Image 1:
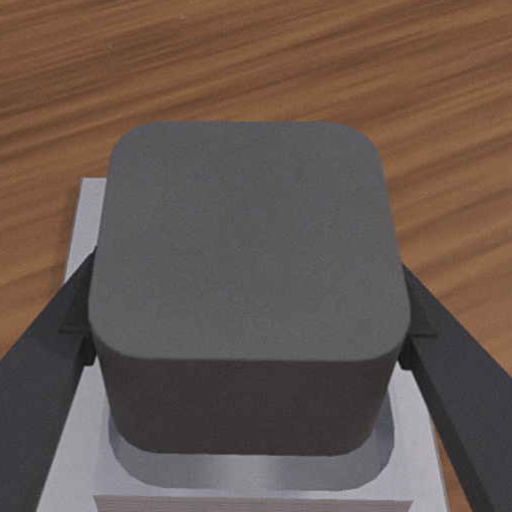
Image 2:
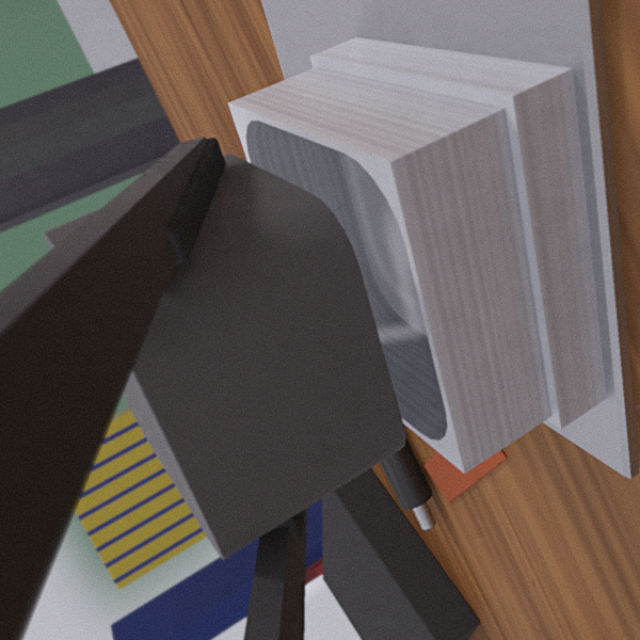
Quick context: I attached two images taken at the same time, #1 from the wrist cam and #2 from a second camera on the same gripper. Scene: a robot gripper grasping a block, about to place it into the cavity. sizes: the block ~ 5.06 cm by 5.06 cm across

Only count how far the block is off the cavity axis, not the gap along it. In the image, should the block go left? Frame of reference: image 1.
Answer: No

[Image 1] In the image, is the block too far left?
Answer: Yes

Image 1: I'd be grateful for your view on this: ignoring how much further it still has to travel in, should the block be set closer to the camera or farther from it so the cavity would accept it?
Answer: closer

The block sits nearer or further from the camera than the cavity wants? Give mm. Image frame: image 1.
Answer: Further, 1.0 mm.

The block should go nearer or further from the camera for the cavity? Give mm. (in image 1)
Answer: Nearer, 1.0 mm.
